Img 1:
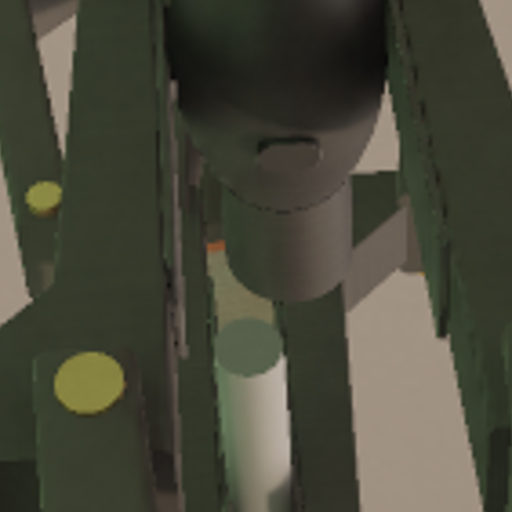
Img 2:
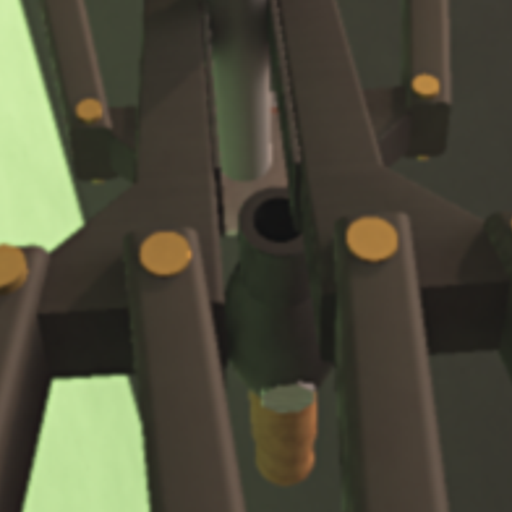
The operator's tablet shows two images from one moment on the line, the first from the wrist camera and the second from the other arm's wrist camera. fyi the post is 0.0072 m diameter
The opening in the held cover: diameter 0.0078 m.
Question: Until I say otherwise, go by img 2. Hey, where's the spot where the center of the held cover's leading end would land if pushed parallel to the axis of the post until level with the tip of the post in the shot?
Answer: (278, 145)
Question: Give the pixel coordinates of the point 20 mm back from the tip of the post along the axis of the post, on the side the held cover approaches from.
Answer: (248, 247)
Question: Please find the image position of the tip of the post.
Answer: (244, 159)
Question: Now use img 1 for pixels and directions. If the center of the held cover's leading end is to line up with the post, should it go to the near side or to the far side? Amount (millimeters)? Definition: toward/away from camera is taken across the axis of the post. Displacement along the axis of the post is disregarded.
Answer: far side, 2 mm
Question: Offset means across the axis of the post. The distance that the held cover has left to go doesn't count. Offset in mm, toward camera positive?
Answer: 2 mm
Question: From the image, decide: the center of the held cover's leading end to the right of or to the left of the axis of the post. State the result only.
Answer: right
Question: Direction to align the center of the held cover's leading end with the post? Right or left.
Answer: left
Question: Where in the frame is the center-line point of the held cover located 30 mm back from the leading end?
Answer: (275, 23)
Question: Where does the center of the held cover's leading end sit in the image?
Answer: (289, 252)
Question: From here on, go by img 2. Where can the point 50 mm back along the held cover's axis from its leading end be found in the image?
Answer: (283, 397)
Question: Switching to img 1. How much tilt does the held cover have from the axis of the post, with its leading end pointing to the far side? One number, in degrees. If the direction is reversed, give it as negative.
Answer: 0
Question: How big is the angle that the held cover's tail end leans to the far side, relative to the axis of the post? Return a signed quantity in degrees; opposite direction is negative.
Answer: 0
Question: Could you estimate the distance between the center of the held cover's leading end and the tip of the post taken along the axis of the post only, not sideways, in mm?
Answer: 17 mm
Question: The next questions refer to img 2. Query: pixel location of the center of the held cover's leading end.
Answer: (279, 219)
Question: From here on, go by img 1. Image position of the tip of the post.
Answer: (248, 346)
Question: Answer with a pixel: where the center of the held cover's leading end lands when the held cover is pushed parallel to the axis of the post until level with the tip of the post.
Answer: (295, 359)
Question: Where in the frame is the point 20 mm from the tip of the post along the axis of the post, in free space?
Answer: (237, 217)
